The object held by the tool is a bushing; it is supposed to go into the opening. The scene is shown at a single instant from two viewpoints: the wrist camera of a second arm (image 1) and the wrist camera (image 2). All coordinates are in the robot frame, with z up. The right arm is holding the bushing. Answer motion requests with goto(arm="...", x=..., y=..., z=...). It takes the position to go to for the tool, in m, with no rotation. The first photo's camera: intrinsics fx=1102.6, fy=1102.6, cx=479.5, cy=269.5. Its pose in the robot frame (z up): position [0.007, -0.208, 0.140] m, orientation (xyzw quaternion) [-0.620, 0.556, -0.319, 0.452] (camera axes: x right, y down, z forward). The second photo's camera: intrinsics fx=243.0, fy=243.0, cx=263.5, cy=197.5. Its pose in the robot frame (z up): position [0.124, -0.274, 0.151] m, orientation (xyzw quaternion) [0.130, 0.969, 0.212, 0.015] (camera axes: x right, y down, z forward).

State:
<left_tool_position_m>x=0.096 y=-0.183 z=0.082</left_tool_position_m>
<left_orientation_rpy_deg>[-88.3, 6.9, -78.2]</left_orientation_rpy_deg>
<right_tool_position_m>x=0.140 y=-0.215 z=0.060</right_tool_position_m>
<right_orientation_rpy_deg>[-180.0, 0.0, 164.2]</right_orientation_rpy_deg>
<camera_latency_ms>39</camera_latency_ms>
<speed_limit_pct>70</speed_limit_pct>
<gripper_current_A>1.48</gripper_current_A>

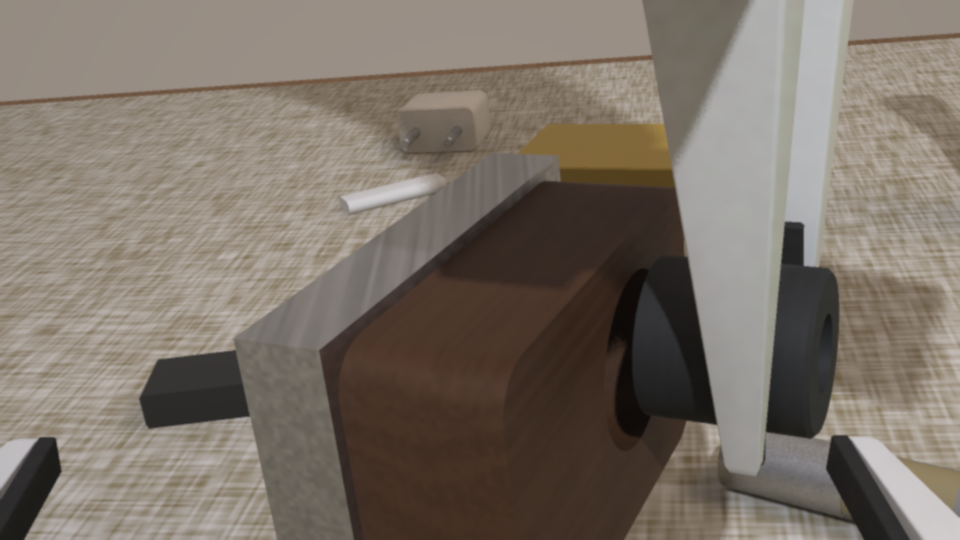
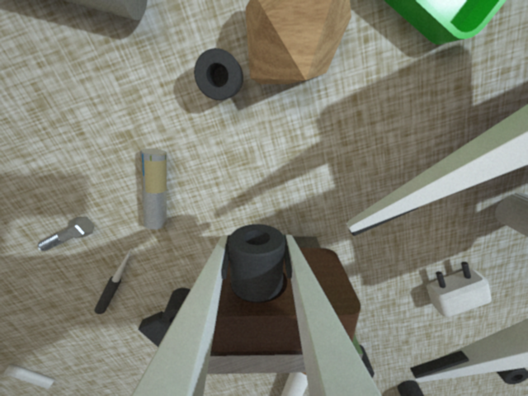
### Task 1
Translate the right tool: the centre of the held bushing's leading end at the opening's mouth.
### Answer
goto(arm="right", x=0.140, y=-0.212, z=0.056)
